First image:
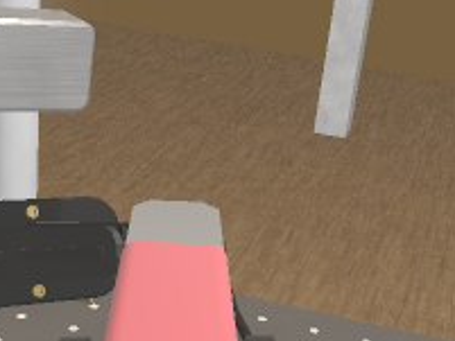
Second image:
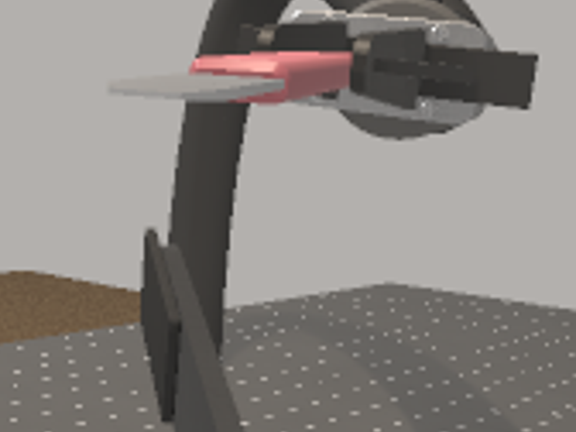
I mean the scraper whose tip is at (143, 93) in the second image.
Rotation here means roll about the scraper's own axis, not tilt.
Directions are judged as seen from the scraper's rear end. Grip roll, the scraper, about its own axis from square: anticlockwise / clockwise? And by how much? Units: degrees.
Clockwise, 3.0°
